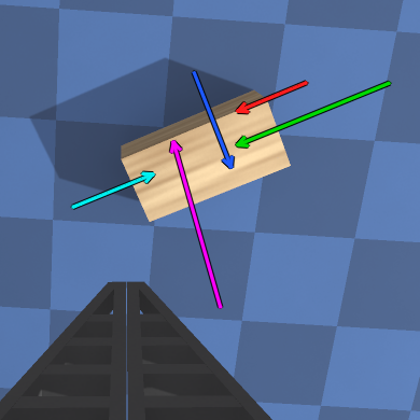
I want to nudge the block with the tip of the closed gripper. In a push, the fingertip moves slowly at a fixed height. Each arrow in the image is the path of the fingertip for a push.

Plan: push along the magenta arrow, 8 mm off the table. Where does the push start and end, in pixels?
From (220, 306) to (173, 142)

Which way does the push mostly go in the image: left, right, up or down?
up

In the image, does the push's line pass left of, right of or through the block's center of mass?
Left of it

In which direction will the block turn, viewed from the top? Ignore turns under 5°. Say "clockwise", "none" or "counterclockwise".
clockwise
